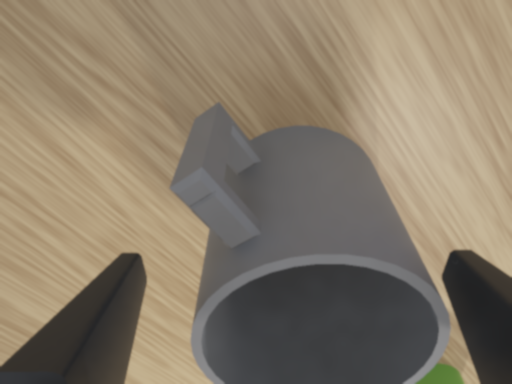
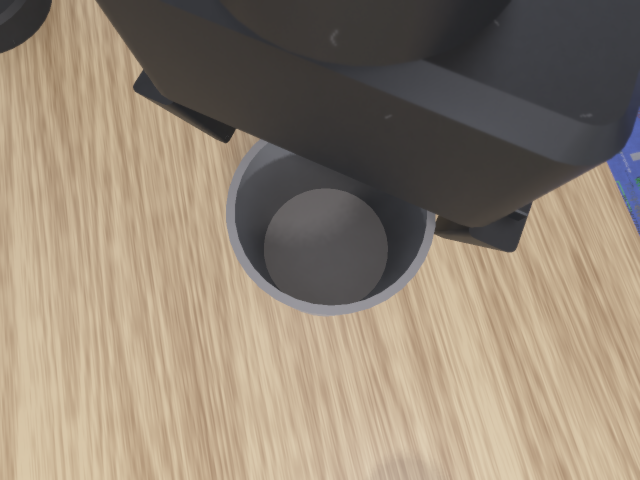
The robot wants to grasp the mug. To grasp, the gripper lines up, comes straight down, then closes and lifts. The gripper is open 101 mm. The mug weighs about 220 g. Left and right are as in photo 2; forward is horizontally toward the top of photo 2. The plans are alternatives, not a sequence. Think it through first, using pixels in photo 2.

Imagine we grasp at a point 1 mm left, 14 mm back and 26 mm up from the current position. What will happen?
Open fingertips: [215, 130] and [460, 235]
Their height above the table: 93 mm
Way in: clear.
Between the pads: nothing. They close 9 mm short of it.
Answer: The fingers miss it, and close on air.

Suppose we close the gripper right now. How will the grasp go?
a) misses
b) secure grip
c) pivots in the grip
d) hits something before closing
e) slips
Open fingertips: [234, 132] and [436, 219]
Their height above the table: 67 mm
Way in: clear.
The fingers overlap it by 17 mm from their tips.
Width at the pads: 79 mm
Once gripped, the pads press on it about 5° from head-on.
Weight: about 220 g
Center of mass: [325, 225], 17 mm horizontally from the middle of where it's gripped
The pads can hold that.
Answer: b

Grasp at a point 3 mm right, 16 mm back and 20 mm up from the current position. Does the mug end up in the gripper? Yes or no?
Open fingertips: [229, 142] and [465, 245]
Their height above the table: 87 mm
Way in: clear.
Between the pads: nothing. They close 3 mm short of it.
Answer: No

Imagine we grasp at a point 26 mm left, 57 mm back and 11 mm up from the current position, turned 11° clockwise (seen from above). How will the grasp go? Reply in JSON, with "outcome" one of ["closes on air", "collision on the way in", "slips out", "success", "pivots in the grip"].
Open fingertips: [171, 227] and [376, 380]
Their height above the table: 78 mm
Way in: clear.
The fingers overlap it by 7 mm from their tips.
They meet a corner or a slope.
That's too steep for friction to hold.
Answer: {"outcome": "slips out"}

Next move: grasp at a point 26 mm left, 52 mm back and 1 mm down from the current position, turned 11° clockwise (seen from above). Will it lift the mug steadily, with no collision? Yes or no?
Open fingertips: [181, 221] and [370, 360]
Their height above the table: 66 mm
Way in: clear.
The fingers overlap it by 19 mm from their tips.
They meet a corner or a slope.
That's too steep for friction to hold.
Answer: No
